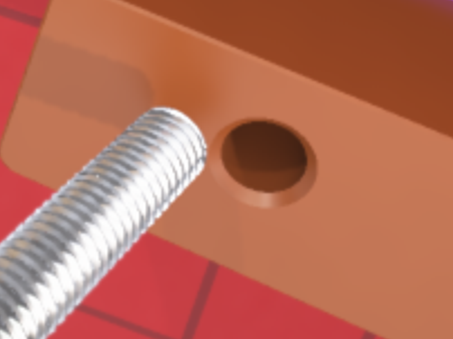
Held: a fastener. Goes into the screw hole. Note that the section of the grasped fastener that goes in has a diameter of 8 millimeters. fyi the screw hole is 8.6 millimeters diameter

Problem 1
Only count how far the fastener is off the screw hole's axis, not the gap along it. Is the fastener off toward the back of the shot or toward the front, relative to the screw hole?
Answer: Toward the front
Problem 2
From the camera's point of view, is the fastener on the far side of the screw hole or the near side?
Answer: The near side
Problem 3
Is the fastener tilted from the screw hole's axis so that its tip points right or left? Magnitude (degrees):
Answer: right, 17 deg
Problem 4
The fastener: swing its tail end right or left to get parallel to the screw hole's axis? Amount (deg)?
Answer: right, 17 deg
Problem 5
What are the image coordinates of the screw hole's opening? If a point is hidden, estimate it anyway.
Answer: [262, 163]
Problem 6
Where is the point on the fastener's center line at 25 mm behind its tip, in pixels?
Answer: [28, 284]
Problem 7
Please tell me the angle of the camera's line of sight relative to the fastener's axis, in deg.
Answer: 41 deg
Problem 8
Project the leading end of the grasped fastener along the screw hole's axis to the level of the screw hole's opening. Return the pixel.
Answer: [180, 118]
